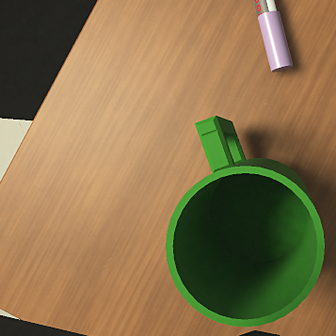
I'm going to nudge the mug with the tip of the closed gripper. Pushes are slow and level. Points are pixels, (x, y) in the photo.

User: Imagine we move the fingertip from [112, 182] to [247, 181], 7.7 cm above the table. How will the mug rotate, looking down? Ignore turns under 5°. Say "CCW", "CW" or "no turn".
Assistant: CW
